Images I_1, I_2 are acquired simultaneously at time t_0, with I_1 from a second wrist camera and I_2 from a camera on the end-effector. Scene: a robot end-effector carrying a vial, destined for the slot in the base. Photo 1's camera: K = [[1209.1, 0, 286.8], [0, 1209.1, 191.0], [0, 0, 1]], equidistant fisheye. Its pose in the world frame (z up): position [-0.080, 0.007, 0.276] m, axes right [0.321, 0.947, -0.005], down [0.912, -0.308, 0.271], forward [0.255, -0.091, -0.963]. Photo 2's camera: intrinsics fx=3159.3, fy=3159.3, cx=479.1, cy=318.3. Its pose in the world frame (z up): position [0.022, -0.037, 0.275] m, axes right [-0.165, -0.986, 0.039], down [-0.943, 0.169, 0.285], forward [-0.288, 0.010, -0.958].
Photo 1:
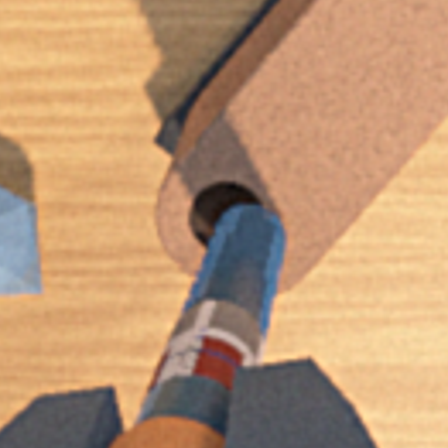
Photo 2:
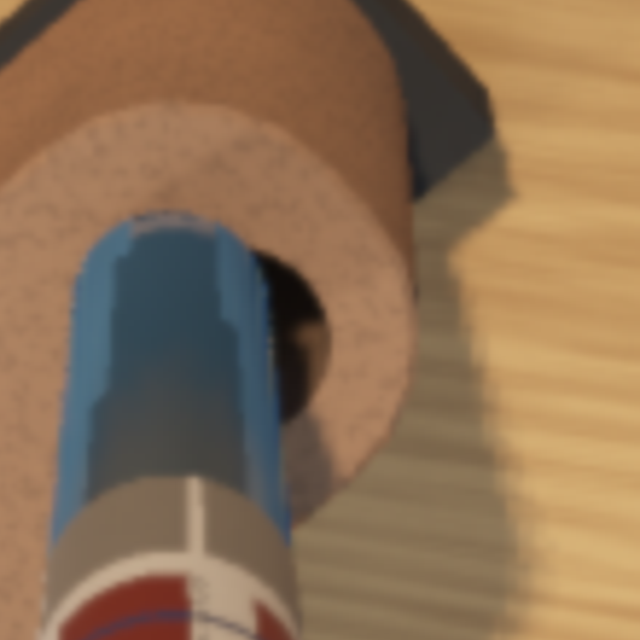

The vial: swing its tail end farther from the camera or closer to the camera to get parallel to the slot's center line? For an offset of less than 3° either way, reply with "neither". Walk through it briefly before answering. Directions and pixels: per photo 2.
If it were straight, the vial would be seen about 17° from end-on
It's seen about 18° from end-on
Its tail end leans 18 - 17 = 1° farther from the camera, so its tip points closer to the camera
Answer: neither

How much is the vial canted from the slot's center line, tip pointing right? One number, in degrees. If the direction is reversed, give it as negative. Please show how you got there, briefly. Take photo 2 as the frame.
Tip at (169, 300)
30 mm back along its center line: (170, 483)
If it were straight, that would be at (136, 469)
The difference has a component of 35.9 px right
At about 20.3 px/mm, that's 35.9 / 20.3 = 1.8 mm
Its tail end leans asin(1.8 / 30) = 3° that way, so its tip points left
Answer: -3

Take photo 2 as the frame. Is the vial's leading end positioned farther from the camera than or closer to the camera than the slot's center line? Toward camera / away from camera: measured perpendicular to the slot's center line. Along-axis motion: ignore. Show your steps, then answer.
Photo 2: tip at (169, 300), slot at (228, 343)
Photo 1: tip at (250, 238), slot at (226, 218)
Let g be the gap along the axis, d the offset away from photo 2's camera, and s the offset to the right in photo 2
s ≈ -3.8 mm
In photo 2 it looks -2.1 mm out along the axis: 0.29 g + 0.95 d + 0.03 s = -2.1
In photo 1 it looks 2.4 mm out along the axis: 0.3 g - 0.94 d + 0.16 s = 2.4
Solving: g = 1.8 mm, d = -2.6 mm
Answer: Closer

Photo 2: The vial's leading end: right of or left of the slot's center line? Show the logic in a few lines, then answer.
Tip at (169, 300), slot at (228, 343)
Gap along the axis ≈ 1.8 mm
Pushed straight in, it lands at (171, 291)
Its miss has a component of 64.8 px left
Scale that way ≈ 16.94 px/mm
Offset = 64.8 / 16.94 = 3.8 mm
Answer: Left
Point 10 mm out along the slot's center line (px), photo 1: (223, 238)
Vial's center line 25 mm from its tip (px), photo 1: (233, 292)
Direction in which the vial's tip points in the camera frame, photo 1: [0.06, -0.25, 0.96]
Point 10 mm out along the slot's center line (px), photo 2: (222, 395)
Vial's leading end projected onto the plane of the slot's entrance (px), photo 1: (251, 234)

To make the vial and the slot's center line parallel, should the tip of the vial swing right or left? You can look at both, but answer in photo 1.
Left
